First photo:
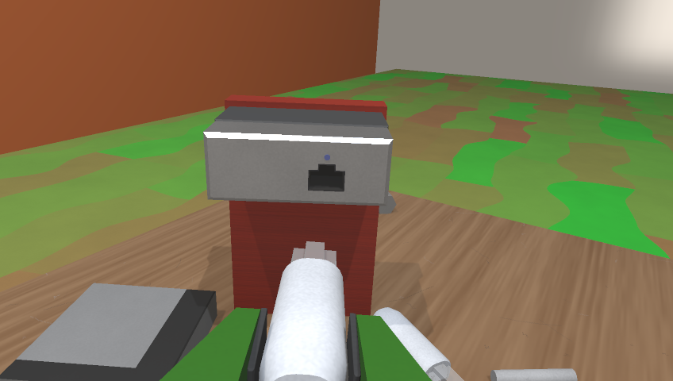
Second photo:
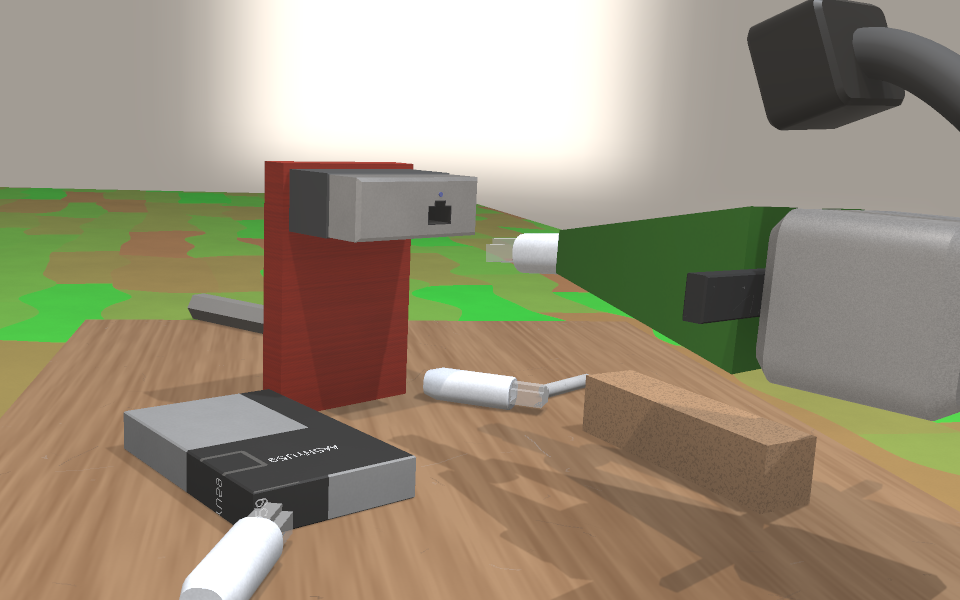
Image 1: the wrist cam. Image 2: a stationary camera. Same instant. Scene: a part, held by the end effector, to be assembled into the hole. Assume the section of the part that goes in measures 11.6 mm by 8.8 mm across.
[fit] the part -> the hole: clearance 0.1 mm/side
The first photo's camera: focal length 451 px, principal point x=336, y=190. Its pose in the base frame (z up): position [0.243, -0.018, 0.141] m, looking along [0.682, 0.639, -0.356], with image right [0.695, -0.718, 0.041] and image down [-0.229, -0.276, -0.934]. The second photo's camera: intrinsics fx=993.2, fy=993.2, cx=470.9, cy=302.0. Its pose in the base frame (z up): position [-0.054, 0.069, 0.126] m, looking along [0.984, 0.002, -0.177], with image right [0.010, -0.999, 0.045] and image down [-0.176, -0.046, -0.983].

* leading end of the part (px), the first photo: x=314, y=260
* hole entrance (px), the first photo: x=326, y=180
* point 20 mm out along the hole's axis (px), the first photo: x=325, y=203
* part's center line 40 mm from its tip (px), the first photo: x=306, y=344
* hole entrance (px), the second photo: x=439, y=215
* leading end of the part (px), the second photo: x=496, y=252
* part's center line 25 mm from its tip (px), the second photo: x=545, y=253
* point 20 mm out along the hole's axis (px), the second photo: x=474, y=220
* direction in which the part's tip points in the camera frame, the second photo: [-0.69, -0.05, 0.72]
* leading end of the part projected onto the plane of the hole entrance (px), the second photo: x=434, y=241
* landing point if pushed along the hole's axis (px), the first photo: x=318, y=209
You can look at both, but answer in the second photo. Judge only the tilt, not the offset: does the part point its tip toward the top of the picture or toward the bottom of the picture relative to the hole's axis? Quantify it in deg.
down, 6°
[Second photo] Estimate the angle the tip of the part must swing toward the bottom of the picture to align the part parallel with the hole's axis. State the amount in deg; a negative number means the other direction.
-6
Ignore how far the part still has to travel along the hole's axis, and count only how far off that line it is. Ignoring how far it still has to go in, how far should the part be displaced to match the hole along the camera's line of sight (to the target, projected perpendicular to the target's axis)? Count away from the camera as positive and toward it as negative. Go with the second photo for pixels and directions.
+1 mm
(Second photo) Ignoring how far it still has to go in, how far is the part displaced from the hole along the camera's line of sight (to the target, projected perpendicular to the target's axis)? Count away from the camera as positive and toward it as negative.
-1 mm
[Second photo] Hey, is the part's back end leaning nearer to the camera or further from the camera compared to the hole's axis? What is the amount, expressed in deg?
nearer, 1°
